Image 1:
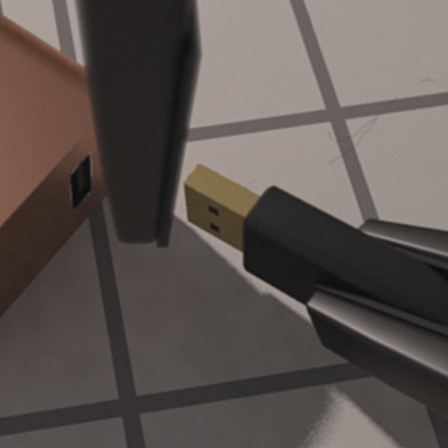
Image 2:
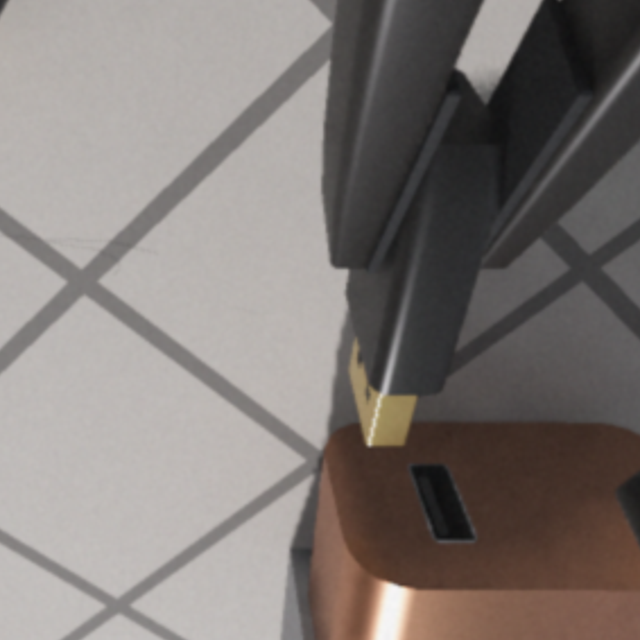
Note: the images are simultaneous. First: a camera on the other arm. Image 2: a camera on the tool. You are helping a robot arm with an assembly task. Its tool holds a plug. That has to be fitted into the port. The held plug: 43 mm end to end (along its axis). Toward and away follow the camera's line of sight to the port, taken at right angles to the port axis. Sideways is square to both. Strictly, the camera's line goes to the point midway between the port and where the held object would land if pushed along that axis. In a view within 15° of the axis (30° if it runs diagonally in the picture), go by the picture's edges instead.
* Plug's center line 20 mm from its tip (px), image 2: (402, 287)
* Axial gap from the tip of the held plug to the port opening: 15 mm
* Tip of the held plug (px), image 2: (375, 406)
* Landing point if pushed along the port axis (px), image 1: (119, 144)
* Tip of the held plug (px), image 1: (192, 192)

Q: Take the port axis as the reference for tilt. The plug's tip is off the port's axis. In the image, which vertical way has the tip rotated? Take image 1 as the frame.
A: Down
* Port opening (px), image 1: (81, 182)
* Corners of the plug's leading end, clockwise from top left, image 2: (348, 370), (382, 369), (404, 447), (366, 447)
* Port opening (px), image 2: (440, 500)

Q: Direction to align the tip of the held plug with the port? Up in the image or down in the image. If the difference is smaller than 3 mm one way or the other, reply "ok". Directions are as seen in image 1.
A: Down

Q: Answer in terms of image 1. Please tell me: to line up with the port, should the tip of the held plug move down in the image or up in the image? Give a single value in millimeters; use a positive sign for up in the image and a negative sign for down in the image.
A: -9
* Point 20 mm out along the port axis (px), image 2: (467, 381)

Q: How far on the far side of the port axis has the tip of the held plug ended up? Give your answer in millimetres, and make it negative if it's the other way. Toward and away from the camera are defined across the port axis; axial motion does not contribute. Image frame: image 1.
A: 5

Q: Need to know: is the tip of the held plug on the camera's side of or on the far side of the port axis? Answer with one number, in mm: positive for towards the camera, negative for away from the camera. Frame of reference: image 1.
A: -5
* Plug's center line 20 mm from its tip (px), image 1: (302, 253)
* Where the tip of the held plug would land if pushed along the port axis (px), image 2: (361, 492)
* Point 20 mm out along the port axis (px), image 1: (182, 253)
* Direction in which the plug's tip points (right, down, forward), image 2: [0.01, 0.79, 0.61]

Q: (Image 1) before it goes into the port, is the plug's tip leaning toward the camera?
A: no

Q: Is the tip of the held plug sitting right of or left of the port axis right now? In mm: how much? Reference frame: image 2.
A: 10 mm left

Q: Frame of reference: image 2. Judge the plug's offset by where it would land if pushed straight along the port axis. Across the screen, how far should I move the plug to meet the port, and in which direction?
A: 10 mm to the right
